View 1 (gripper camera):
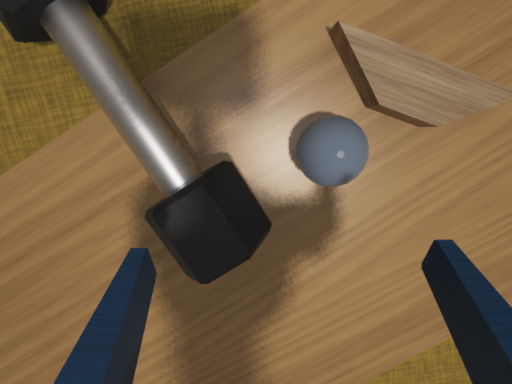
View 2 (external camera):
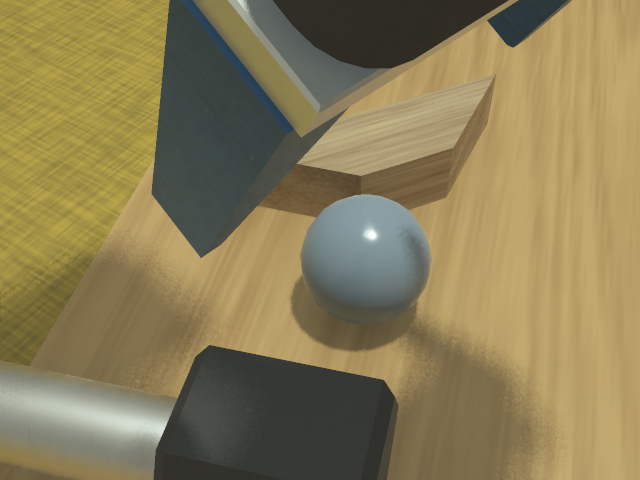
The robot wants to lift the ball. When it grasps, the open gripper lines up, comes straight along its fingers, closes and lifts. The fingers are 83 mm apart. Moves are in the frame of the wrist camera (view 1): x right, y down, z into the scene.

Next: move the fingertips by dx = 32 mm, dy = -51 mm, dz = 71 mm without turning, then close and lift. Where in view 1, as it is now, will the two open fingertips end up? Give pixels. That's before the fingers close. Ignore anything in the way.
(257, 133) and (417, 129)

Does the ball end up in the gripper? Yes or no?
Yes

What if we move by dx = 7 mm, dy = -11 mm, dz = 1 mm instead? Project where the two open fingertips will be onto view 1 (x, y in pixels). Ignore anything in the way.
(175, 222) and (447, 215)

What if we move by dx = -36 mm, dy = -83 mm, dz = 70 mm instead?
(125, 70) and (286, 66)

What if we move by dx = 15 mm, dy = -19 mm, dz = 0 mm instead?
(202, 198) and (477, 190)

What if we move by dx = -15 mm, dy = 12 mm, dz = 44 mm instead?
(149, 266) and (339, 261)

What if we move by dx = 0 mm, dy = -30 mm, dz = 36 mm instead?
(179, 167) and (381, 162)

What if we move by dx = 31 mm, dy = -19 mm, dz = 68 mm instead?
(255, 194) and (418, 189)

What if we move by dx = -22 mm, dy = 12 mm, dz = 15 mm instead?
(103, 285) and (341, 279)

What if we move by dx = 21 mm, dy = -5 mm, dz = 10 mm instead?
(223, 239) and (473, 232)
